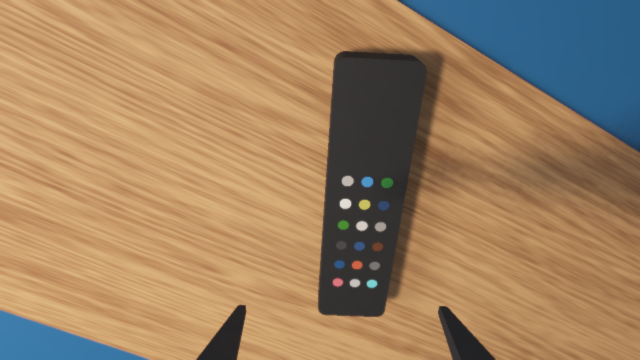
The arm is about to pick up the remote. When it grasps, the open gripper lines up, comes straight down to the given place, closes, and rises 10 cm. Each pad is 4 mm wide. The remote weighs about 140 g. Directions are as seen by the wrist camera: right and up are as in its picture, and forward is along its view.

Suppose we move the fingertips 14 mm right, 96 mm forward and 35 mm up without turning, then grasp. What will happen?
It's held firmly, and lifts cleanly.
